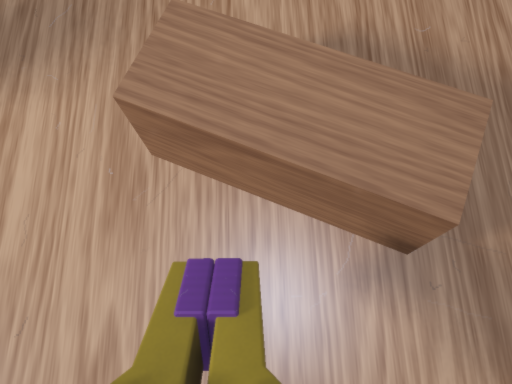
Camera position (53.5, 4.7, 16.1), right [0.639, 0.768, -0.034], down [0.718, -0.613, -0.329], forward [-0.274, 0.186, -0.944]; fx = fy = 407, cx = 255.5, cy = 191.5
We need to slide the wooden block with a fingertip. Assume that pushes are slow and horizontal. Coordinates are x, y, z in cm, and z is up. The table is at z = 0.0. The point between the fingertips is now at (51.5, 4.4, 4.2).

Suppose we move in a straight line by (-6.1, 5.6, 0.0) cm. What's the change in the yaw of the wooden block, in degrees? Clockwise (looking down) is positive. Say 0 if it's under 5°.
37

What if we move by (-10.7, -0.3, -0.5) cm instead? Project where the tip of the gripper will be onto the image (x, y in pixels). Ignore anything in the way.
(35, 67)

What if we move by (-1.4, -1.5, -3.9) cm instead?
(176, 294)
